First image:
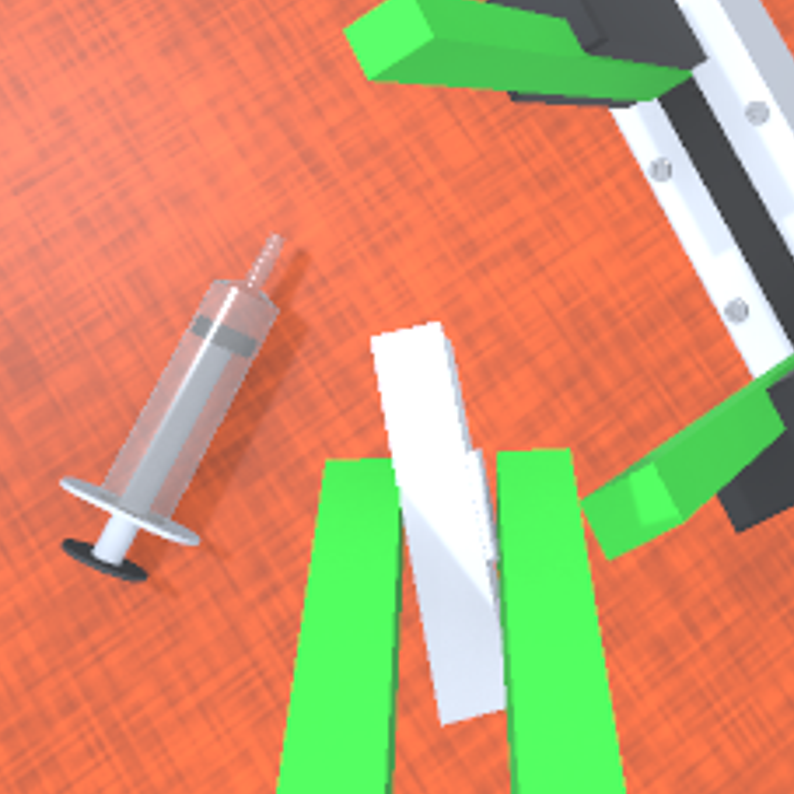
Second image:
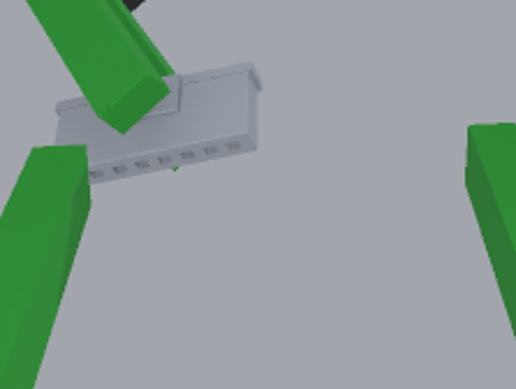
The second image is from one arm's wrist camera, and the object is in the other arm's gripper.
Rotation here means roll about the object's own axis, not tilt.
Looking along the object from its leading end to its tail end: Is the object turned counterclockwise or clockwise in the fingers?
Clockwise

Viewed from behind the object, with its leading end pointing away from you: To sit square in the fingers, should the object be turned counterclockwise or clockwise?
Clockwise

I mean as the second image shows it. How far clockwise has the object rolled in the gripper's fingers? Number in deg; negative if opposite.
10.6

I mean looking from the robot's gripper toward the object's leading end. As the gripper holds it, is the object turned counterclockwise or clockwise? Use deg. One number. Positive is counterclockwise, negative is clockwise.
10.6
